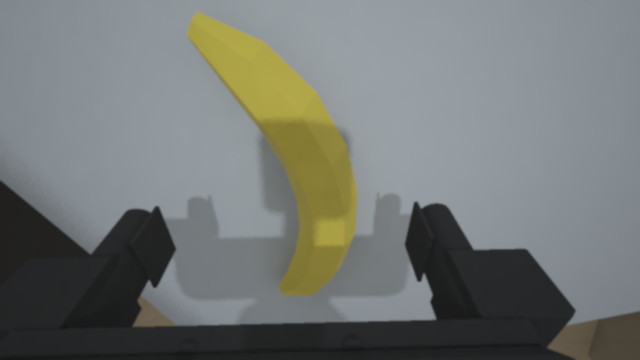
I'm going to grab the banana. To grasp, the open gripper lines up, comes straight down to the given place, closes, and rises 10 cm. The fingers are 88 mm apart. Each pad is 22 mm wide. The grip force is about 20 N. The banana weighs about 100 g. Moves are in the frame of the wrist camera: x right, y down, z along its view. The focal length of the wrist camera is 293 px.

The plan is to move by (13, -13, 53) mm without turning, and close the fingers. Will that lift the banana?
Yes

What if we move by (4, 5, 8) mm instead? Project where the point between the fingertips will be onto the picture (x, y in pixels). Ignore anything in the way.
(300, 236)

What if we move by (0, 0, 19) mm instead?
(294, 219)

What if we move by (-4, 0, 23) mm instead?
(286, 218)

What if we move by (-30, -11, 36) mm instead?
(236, 192)
